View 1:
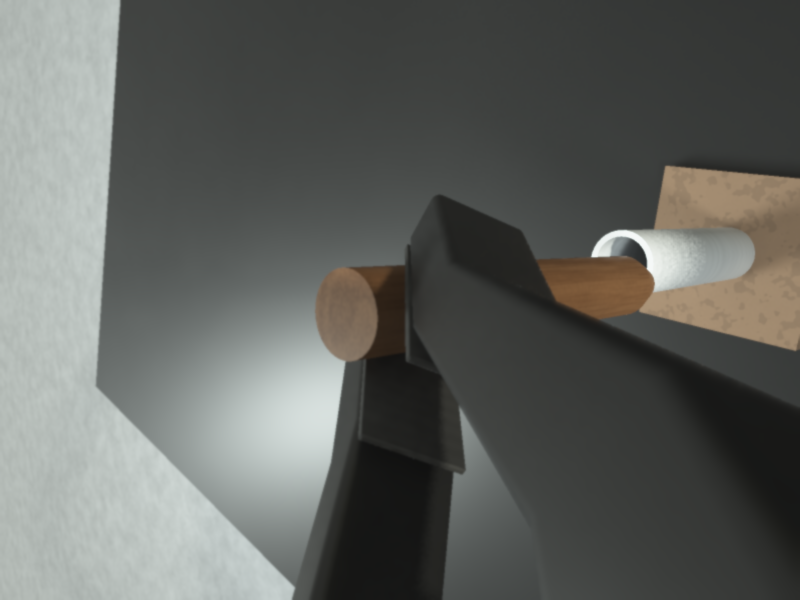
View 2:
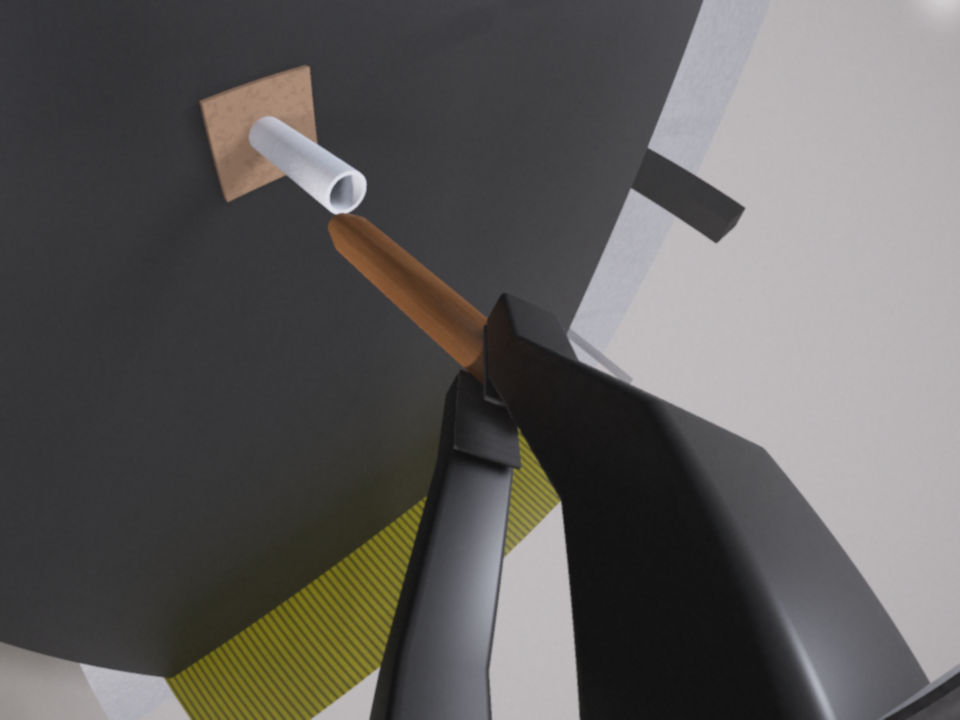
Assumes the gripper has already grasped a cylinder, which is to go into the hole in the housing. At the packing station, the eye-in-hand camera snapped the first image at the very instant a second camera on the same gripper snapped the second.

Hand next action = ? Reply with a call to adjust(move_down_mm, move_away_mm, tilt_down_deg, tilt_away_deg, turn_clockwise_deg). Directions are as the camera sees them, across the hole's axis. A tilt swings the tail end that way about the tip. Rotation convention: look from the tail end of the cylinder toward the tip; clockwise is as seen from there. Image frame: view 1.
adjust(-4.9, 10.9, 1, 0, 0)
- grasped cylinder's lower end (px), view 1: [637, 283]
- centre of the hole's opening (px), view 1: [621, 263]
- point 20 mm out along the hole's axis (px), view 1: [577, 268]
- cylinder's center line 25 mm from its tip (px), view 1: [576, 290]
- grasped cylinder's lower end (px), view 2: [338, 223]
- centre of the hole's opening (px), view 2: [346, 192]
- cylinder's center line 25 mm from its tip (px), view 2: [388, 266]
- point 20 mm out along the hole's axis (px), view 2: [381, 219]
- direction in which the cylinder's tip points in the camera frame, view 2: [-0.70, -0.62, 0.35]
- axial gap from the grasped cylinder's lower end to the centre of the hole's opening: 14.8 mm
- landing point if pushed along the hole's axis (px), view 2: [315, 203]
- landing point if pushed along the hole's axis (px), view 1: [667, 279]
